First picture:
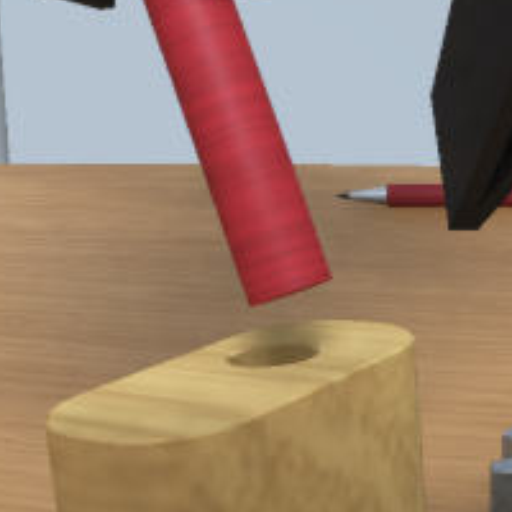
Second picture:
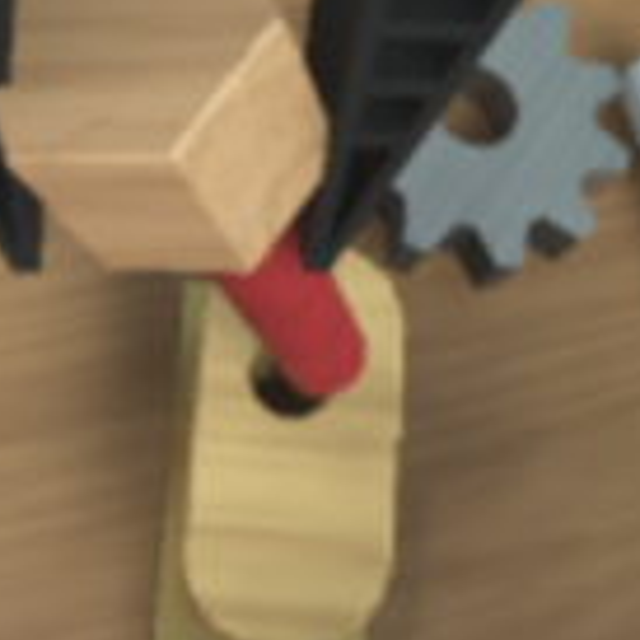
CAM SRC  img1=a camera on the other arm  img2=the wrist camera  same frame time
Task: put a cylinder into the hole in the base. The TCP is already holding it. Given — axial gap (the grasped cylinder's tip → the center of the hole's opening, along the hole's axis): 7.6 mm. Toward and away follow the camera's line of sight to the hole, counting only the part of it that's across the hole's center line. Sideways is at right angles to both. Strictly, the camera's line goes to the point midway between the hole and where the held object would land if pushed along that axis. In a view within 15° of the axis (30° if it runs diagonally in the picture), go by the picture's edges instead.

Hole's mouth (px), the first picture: (272, 354)
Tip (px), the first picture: (291, 293)
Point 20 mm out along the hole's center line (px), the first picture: (256, 192)
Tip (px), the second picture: (323, 353)
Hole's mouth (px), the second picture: (291, 374)
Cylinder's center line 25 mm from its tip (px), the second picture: (277, 279)
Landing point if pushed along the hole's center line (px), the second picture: (315, 368)
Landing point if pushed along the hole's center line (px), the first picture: (296, 353)
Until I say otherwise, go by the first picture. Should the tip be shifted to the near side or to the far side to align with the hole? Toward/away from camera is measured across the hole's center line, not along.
Far side
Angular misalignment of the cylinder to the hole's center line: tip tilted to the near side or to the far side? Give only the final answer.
Near side
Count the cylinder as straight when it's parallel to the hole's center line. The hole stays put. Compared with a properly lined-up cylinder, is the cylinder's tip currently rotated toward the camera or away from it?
The tip is rotated 14° toward the camera.
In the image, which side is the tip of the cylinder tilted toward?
Right
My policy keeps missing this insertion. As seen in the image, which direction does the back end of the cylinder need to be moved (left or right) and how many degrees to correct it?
Right, 13 degrees
